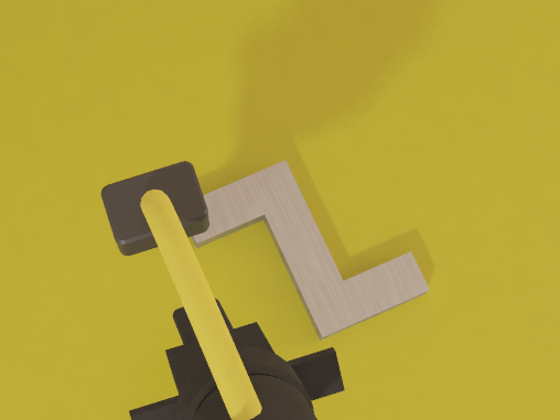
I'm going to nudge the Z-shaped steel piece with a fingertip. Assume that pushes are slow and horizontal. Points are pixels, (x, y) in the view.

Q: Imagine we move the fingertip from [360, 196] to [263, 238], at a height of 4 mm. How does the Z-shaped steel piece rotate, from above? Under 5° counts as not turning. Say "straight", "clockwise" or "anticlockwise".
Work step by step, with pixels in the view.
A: In the view, it goes mostly left.
The center of mass is at [302, 250].
The push's line passes above the center of mass.
Pushing left, above the center of mass, turns it counterclockwise.
Answer: anticlockwise
